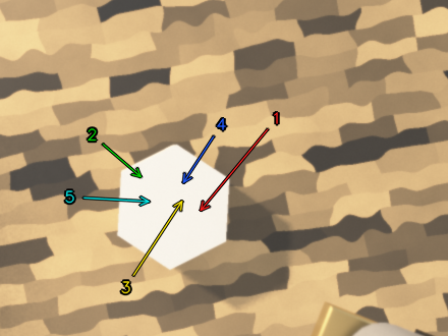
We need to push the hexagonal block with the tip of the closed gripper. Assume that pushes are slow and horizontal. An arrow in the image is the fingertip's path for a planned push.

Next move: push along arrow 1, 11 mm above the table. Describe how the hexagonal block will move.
It slides, and turns clockwise by about 15° (seen from above).

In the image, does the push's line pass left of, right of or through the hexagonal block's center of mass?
Right of it

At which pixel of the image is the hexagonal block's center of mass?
[171, 204]

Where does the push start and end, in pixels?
From [267, 129] to [200, 210]
